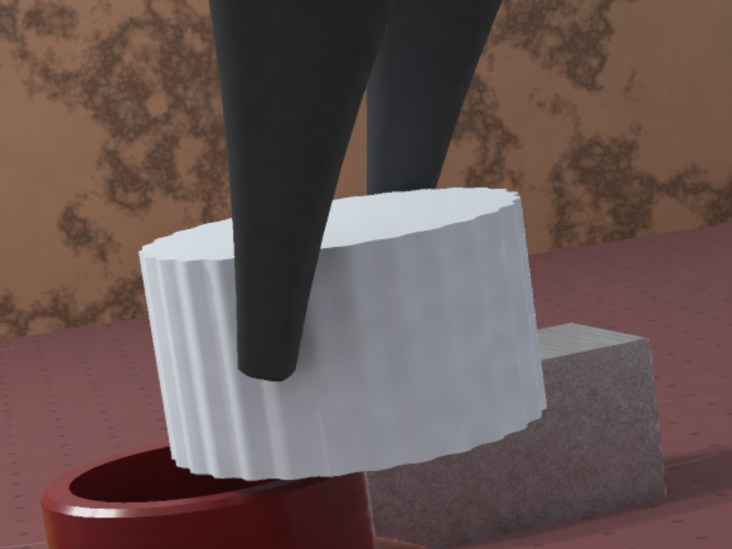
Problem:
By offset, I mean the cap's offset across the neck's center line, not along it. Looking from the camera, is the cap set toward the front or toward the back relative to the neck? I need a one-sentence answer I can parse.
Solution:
It is set toward the front.

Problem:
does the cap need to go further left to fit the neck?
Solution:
yes
